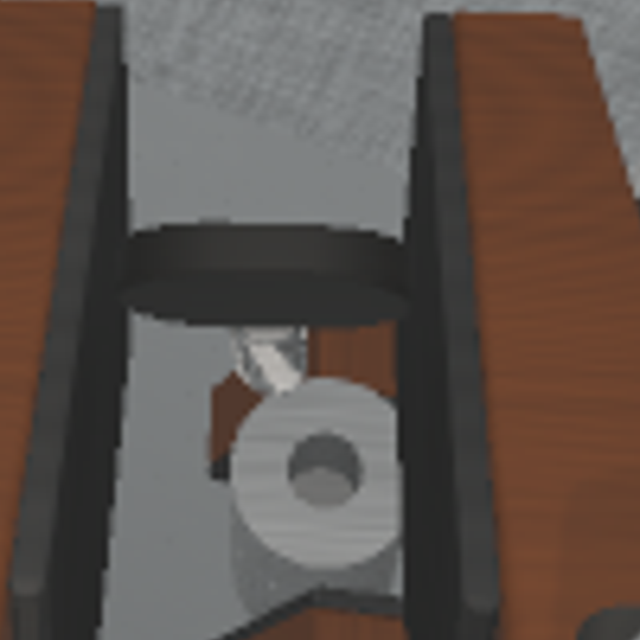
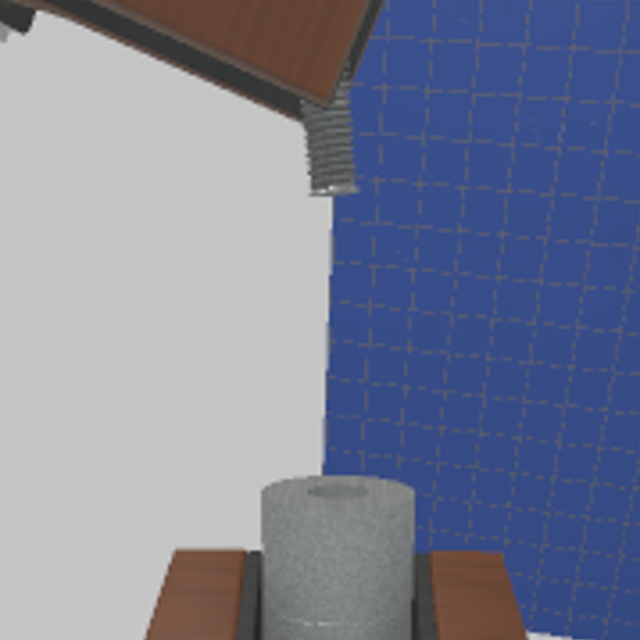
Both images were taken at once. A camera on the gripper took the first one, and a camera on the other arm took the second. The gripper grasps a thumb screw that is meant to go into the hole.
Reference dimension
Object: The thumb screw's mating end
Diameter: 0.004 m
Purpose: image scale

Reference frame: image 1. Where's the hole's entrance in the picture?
(325, 470)

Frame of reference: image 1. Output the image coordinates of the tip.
(272, 359)

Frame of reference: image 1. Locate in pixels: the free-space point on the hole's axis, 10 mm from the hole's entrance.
(331, 422)

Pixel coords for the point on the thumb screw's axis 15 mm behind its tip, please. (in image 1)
(266, 285)

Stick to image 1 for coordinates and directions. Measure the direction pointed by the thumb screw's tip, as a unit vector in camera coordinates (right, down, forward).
[0.02, 0.43, 0.90]

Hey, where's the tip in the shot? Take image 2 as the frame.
(334, 194)

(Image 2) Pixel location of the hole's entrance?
(338, 491)

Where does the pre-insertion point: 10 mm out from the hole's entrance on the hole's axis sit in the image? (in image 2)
(339, 364)

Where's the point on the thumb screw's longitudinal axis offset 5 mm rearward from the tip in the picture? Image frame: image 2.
(327, 125)

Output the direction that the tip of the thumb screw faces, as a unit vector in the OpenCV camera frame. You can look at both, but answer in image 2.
[0.10, 0.97, 0.24]

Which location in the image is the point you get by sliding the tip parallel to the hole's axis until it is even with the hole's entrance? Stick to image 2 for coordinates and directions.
(331, 481)

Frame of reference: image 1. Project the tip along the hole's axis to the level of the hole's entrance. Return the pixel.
(266, 477)

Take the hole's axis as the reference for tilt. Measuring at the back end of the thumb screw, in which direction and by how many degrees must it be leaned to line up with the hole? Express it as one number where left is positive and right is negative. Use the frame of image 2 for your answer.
-6°

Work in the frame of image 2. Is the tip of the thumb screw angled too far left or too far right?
Too far right

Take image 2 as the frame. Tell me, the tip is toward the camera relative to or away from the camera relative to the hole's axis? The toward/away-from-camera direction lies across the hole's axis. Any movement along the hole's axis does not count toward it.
Away

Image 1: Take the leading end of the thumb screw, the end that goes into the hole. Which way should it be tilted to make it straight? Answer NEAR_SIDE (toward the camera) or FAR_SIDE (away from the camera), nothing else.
NEAR_SIDE

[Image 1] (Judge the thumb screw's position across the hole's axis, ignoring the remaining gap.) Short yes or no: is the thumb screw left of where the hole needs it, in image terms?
Yes

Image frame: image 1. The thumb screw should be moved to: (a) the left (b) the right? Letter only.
b
